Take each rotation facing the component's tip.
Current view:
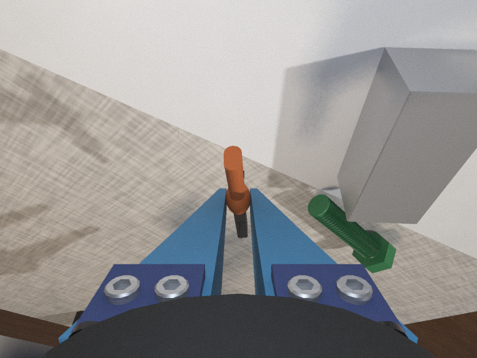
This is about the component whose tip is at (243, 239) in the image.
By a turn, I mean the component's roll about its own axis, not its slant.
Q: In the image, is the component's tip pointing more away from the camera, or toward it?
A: away
